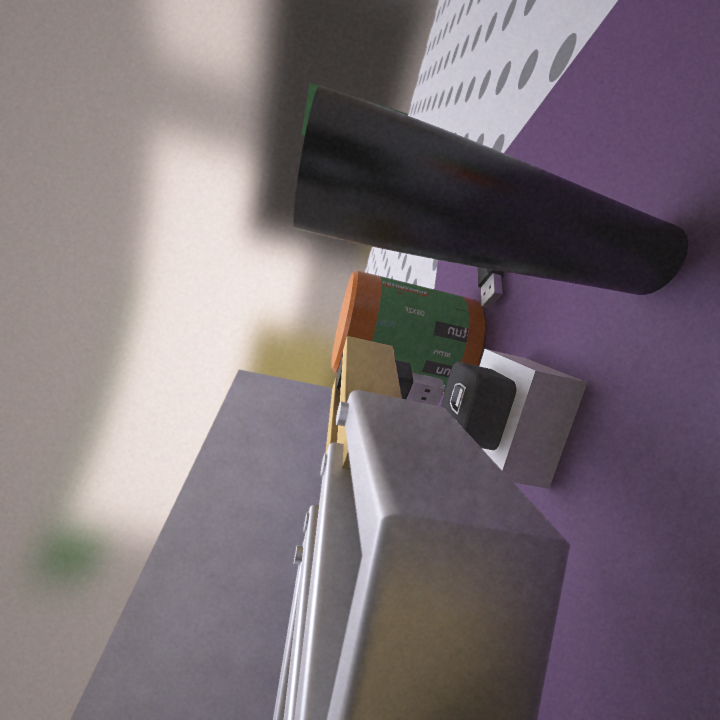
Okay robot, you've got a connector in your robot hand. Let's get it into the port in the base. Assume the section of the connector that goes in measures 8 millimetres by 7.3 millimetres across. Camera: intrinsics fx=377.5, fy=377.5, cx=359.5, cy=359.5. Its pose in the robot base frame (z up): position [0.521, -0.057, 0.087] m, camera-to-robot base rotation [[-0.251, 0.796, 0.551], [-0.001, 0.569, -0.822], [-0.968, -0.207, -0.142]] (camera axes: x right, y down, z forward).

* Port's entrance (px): [456, 396]
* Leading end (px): [439, 391]
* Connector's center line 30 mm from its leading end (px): [356, 373]
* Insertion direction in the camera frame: [0.97, 0.21, 0.14]
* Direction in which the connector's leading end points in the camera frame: [0.97, 0.21, 0.14]

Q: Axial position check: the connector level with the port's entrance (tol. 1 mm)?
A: No
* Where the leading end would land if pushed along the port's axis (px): [458, 395]

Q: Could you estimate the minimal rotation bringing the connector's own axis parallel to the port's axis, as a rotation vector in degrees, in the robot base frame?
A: [0, 0, 0]

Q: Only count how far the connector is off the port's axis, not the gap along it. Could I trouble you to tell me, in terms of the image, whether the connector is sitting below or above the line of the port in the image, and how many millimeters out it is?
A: Above, 0.8 mm

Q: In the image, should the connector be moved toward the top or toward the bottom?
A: Bottom

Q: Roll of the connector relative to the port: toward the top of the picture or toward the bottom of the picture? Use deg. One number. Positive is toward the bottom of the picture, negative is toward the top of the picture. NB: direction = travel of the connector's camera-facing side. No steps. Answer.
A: 23

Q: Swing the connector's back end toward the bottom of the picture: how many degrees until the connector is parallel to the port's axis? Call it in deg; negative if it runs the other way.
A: 0

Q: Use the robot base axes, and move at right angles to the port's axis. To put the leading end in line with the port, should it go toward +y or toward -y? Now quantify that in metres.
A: -y, 0.0005 m

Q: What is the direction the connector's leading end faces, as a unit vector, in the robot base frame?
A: [0.00, 0.00, -1.00]
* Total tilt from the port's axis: 0°
